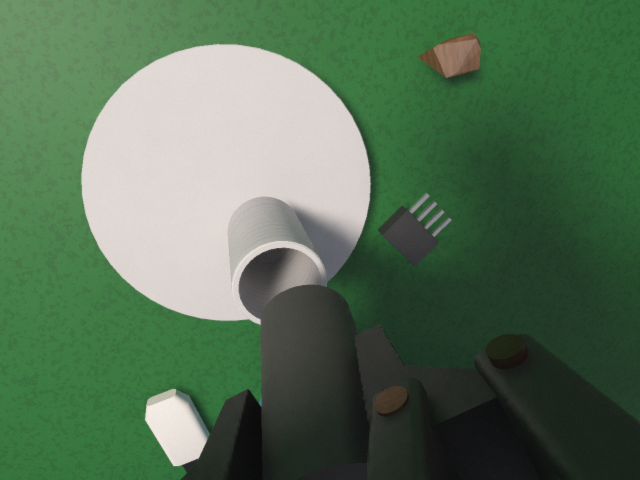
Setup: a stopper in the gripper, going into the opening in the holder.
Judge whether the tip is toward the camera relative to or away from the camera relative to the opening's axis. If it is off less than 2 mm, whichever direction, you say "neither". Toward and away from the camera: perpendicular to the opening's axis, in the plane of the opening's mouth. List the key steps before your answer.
Tip at [305, 320], opening at [280, 286]
Gap along the axis ≈ 19.8 mm
Pushed straight in, it lands at [292, 282]
Its miss has a component of 0.2 px toward the camera
Scale that way ≈ 3.32 px/mm
Offset = 0.2 / 3.32 = 0.1 mm
Answer: neither
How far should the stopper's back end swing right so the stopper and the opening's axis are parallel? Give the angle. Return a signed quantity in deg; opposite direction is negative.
6
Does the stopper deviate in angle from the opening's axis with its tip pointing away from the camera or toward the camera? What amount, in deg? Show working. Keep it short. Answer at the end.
If it were straight, the stopper would be seen about 33° from end-on
It's seen about 43° from end-on
Its back end leans 43 - 33 = 10° away from the camera, so its tip points toward the camera
Answer: toward, 10°
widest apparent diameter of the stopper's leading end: 91 px
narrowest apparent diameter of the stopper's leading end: 67 px
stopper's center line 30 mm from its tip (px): [328, 439]
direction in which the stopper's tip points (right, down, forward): [-0.15, -0.53, 0.83]
